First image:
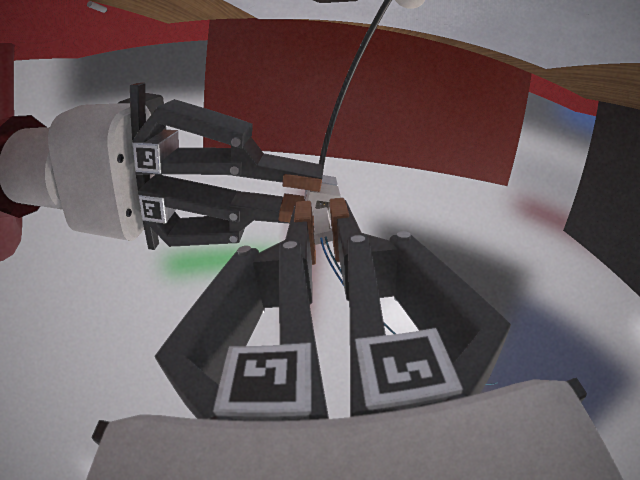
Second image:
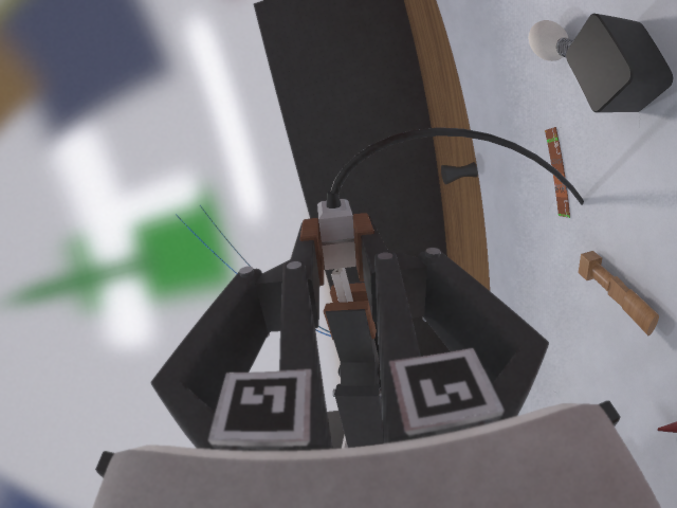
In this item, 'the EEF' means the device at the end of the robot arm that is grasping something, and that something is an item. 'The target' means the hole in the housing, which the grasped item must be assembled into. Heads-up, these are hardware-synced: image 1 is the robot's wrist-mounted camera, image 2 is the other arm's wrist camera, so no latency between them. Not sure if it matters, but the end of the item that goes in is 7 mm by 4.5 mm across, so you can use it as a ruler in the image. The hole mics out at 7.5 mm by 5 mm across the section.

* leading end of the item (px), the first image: (321, 212)
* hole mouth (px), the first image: (322, 205)
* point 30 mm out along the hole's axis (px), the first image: (327, 238)
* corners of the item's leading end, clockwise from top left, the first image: (313, 210), (326, 206), (328, 214), (315, 218)
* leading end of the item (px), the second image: (337, 270)
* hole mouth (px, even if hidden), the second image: (339, 258)
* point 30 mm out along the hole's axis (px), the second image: (343, 308)
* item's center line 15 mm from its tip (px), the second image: (344, 295)
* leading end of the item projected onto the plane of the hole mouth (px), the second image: (336, 259)
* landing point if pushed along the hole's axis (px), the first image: (320, 207)
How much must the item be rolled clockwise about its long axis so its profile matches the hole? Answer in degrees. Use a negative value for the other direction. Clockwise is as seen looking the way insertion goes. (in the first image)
24.7
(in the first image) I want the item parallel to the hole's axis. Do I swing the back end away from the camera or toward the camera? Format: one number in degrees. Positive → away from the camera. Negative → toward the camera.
8.4
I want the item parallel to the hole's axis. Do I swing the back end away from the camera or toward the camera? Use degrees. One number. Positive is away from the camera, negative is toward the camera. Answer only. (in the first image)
8.4
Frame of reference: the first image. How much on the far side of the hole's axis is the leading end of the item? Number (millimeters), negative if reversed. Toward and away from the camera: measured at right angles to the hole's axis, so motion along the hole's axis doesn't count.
1
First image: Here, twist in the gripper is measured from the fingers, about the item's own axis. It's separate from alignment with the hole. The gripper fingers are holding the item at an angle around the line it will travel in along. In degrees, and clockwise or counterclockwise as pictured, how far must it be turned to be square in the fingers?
8.9 degrees, clockwise
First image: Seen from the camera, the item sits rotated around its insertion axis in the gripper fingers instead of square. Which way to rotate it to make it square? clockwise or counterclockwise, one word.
clockwise
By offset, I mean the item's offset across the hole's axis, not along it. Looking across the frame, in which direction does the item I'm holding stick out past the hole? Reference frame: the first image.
To the left.
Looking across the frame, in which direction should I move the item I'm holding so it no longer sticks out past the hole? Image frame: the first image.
To the right.
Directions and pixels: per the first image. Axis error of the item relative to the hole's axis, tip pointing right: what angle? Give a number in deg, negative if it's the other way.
0.6
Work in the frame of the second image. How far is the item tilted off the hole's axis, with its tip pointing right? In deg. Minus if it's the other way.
-7.9
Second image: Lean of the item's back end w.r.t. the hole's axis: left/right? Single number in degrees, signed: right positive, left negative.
7.9
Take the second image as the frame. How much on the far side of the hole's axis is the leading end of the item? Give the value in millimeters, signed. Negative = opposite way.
-1
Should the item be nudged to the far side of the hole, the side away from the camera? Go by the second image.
Yes
